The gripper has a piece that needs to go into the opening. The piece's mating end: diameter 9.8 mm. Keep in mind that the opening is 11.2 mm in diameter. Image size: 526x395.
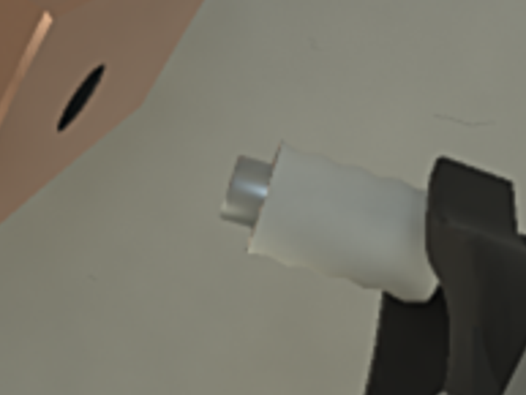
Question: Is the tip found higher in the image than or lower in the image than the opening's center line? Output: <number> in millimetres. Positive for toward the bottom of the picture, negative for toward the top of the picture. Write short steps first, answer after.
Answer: Tip at [228, 186], opening at [81, 98]
Gap along the axis ≈ 25.8 mm
Pushed straight in, it lands at [86, 88]
Its miss has a component of 11.1 px toward the top of the picture
Scale that way ≈ 6.83 px/mm
Offset = 11.1 / 6.83 = 1.6 mm
Answer: -1.6

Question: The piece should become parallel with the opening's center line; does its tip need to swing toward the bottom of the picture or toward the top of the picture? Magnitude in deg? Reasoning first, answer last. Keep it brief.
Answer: Tip at [228, 186]
30 mm back along its center line: [421, 246]
If it were straight, that would be at [397, 299]
The difference has a component of 58.7 px toward the top of the picture
At about 6.71 px/mm, that's 58.7 / 6.71 = 8.7 mm
Its back end leans asin(8.7 / 30) = 17° that way, so its tip points toward the bottom of the picture
Answer: 17° up
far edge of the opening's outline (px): [87, 102]
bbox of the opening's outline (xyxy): [58, 66, 103, 129]
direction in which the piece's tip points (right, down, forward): [-0.93, -0.29, -0.23]
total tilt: 17°
